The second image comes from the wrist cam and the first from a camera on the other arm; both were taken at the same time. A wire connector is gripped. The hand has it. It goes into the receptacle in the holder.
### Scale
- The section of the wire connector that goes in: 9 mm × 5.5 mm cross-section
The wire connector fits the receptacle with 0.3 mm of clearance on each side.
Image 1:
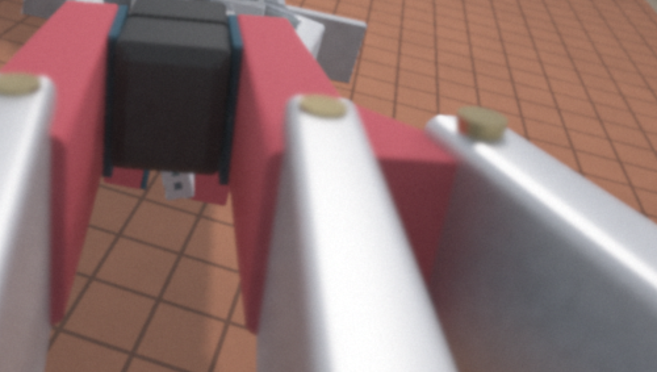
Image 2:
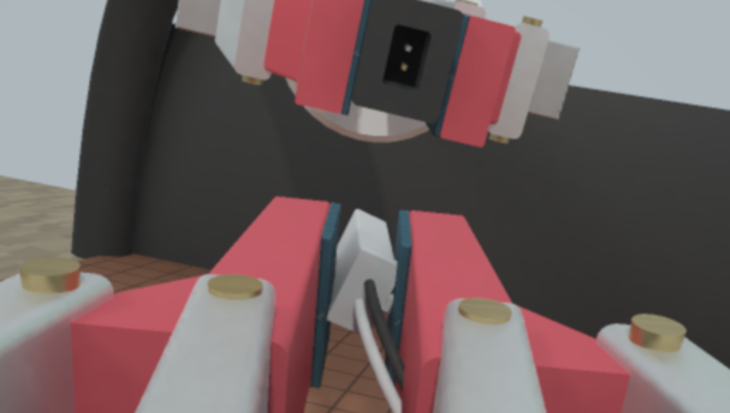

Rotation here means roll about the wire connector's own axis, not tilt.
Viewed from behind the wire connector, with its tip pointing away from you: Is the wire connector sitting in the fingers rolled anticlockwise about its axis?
no

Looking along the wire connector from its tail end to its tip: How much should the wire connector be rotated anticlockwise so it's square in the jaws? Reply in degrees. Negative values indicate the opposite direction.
20.7

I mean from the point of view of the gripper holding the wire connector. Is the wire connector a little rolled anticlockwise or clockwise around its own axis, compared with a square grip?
clockwise

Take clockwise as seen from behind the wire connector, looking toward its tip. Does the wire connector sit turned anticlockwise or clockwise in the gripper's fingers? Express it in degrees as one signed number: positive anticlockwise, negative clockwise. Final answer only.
-20.7
